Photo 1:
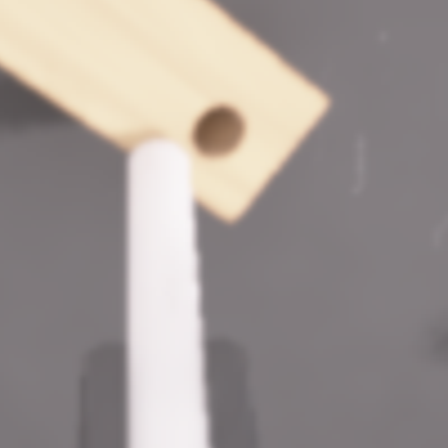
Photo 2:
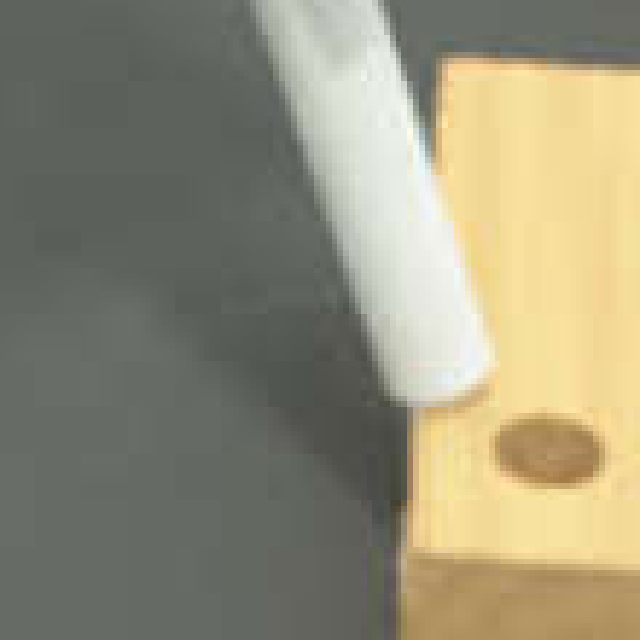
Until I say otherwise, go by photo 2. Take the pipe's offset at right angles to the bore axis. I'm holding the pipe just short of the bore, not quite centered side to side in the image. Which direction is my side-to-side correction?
Rightward.
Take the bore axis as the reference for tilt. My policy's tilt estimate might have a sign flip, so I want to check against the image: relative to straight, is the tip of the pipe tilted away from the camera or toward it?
The tip is tilted toward the camera.
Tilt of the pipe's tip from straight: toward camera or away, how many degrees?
Toward, 4°
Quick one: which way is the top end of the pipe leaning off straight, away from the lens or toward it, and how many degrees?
Away from the lens, 4°
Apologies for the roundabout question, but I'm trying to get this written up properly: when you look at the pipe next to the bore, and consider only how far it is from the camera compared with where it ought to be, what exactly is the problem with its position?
It's too far from the camera
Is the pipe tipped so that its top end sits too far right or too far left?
left
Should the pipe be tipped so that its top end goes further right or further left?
right
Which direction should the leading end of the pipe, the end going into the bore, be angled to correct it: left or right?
left
